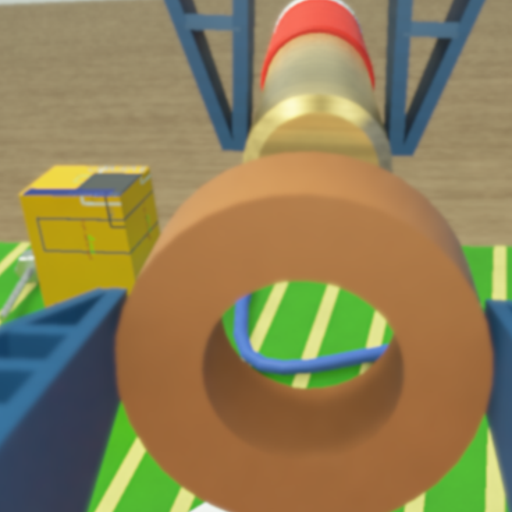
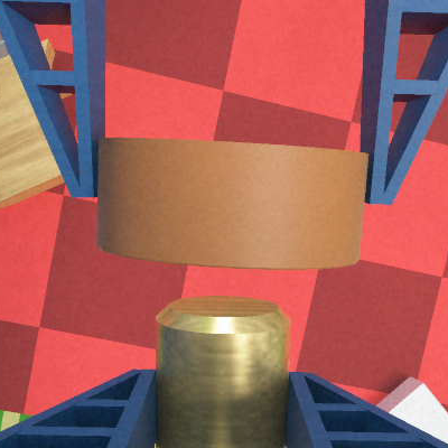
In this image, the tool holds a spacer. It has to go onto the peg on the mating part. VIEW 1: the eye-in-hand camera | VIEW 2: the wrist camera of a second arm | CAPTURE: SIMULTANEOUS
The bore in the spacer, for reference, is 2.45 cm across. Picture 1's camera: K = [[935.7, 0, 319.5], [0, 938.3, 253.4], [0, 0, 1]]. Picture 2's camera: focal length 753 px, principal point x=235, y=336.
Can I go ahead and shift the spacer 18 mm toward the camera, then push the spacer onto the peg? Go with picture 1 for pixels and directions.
Yes. It's already straight, so go ahead.

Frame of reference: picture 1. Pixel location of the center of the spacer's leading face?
x=309, y=310

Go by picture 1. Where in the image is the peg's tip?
x=317, y=173

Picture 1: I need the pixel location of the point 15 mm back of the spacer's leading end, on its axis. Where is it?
x=304, y=362

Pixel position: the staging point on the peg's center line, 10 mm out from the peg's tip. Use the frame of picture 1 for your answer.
x=317, y=194

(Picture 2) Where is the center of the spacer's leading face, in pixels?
x=228, y=252

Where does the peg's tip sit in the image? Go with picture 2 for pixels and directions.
x=223, y=305

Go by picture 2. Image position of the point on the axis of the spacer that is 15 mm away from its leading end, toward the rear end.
x=233, y=164

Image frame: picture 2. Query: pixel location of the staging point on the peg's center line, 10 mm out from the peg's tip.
x=225, y=240

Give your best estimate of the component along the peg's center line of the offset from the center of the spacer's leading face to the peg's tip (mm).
6 mm

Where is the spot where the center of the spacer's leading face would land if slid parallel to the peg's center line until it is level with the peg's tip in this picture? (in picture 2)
x=227, y=286

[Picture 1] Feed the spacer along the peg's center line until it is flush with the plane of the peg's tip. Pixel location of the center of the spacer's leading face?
x=309, y=293

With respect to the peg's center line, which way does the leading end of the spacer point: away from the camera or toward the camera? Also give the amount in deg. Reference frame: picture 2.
Toward, 1.1°

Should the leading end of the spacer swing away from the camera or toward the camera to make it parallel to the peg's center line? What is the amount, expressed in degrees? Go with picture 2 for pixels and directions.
Away, 1.1°
